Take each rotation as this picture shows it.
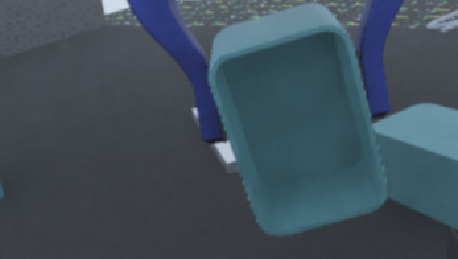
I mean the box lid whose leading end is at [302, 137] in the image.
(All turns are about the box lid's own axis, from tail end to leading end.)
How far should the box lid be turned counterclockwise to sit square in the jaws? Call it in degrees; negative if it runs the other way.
-7
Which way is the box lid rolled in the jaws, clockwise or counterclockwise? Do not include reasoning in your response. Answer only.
counterclockwise
